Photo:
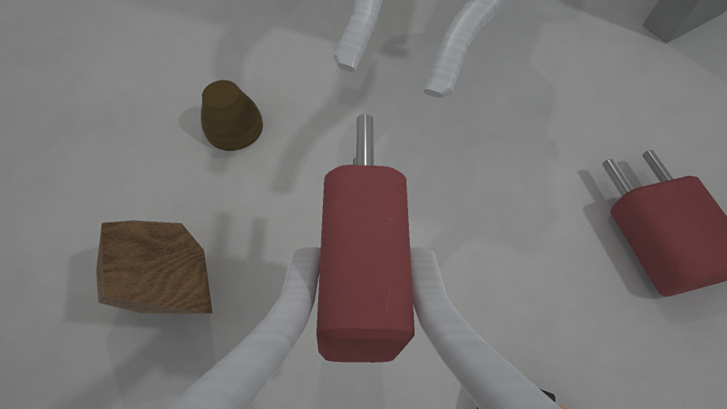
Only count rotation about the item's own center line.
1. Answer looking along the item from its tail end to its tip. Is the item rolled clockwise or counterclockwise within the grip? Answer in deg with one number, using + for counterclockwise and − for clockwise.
-4
